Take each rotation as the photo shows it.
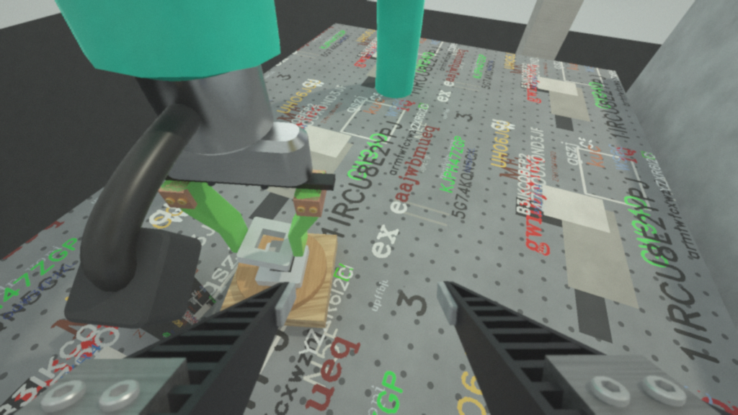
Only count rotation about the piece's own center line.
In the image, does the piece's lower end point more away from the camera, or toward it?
away
